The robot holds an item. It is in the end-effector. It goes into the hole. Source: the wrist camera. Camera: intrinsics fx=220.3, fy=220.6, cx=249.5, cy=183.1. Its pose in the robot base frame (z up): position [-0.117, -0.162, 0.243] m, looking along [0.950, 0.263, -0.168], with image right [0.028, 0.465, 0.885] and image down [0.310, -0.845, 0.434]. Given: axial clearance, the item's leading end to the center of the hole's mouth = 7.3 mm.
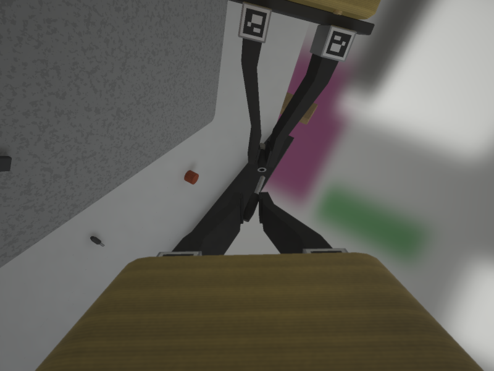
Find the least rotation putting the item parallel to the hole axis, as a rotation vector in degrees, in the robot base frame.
[-21, 3, -1]
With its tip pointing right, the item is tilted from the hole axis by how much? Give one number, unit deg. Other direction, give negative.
20.9
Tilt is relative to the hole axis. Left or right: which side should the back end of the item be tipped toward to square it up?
Right
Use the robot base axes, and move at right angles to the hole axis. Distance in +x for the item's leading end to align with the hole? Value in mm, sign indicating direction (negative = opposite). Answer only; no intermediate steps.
1.1
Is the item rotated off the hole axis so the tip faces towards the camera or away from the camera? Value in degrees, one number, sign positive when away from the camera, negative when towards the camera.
1.9
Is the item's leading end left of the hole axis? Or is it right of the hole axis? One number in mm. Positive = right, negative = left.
0.9
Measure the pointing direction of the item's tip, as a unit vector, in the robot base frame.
[0.15, 0.98, -0.12]
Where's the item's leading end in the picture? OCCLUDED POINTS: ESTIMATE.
(263, 176)
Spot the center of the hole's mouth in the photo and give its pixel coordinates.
(261, 169)
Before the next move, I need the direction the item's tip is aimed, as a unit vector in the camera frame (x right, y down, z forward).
[0.35, -0.84, 0.42]
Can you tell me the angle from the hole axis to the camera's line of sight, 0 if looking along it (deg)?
60.3 degrees
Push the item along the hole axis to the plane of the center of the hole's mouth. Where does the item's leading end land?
(262, 169)
